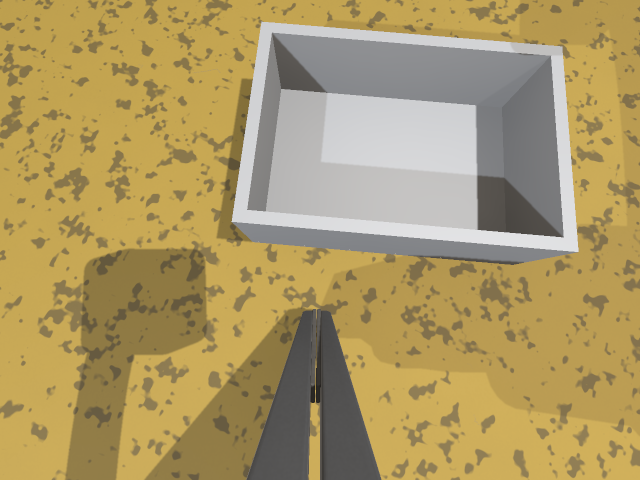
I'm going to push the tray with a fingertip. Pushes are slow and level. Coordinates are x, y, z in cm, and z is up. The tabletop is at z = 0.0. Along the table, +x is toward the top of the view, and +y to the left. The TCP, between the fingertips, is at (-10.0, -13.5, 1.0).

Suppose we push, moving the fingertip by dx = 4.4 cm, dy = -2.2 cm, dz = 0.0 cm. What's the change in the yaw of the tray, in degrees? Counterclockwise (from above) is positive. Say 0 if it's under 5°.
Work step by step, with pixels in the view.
The push goes from (316, 318) to (377, 194).
In the view, it goes mostly up.
The center of mass is at (393, 157).
The push's line passes through the center of mass.
Pushing up, through the center of mass, slides it with almost no turn.
Answer: 0
